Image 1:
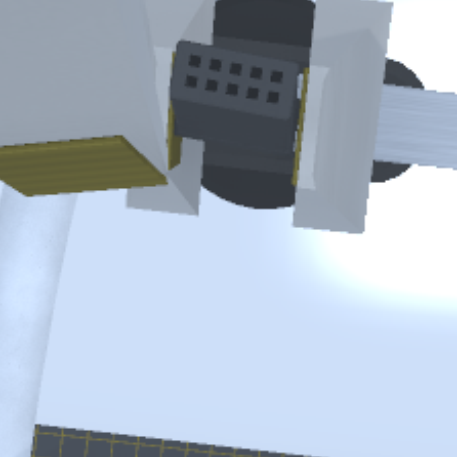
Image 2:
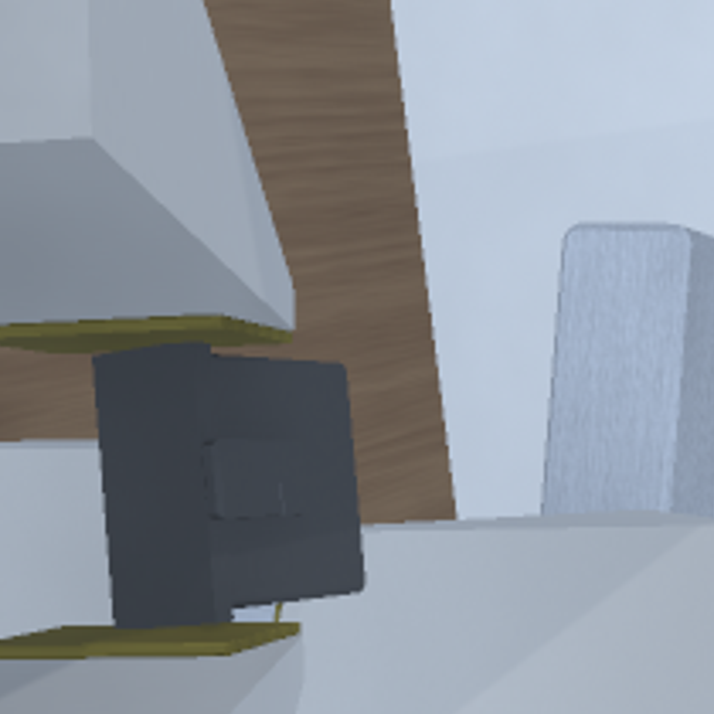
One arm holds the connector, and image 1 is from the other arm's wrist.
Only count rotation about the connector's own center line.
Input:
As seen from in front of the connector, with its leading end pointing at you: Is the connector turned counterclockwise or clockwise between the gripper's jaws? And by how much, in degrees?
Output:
clockwise, 4.0°
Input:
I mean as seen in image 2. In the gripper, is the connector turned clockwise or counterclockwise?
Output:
counterclockwise
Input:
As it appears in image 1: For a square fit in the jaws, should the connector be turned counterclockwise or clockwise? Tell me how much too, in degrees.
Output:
counterclockwise, 4.0°
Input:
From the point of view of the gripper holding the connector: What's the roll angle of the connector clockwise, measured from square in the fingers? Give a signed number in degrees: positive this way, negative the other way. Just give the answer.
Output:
-4.0
